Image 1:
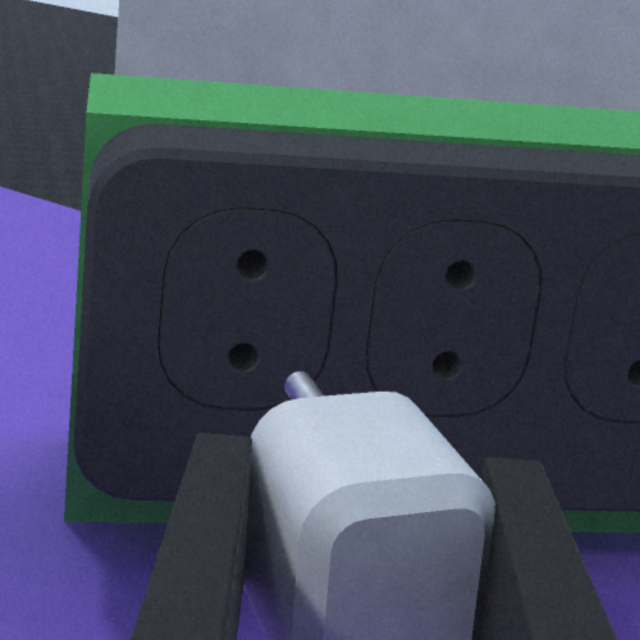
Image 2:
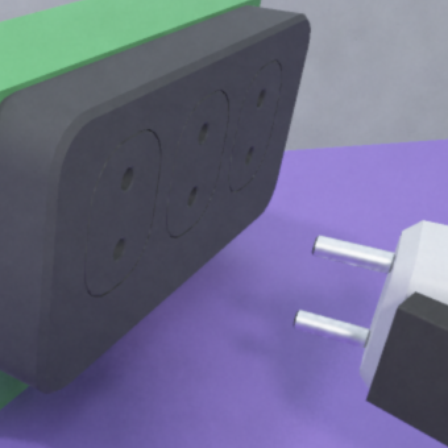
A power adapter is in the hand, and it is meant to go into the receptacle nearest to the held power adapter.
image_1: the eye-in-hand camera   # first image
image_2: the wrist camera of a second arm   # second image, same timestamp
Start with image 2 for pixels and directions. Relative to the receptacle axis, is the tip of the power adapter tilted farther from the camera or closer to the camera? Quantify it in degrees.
8° closer

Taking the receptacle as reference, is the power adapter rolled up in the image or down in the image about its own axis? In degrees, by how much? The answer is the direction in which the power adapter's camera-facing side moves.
2° down

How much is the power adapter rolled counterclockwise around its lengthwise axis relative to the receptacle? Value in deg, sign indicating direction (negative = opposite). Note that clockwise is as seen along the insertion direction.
2

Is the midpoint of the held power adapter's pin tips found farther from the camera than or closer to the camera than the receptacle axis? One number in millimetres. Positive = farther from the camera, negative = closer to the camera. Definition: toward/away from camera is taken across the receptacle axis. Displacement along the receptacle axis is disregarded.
3.6
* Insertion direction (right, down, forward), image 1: [-0.11, -0.28, 0.95]
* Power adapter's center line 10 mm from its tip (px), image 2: [354, 296]
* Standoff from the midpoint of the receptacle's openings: 43.2 mm
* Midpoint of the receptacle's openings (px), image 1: [247, 312]
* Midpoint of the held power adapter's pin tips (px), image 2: [303, 283]

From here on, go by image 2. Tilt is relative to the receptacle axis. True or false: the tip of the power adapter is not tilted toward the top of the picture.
True

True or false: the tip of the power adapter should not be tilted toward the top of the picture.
False
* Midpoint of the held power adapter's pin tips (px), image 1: [293, 438]
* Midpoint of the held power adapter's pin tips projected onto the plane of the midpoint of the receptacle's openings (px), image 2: [128, 222]
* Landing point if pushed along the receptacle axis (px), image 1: [259, 326]
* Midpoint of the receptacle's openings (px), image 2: [124, 215]
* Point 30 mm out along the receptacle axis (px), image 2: [242, 256]
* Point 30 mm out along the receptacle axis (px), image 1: [267, 383]
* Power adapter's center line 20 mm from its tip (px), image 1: [337, 509]
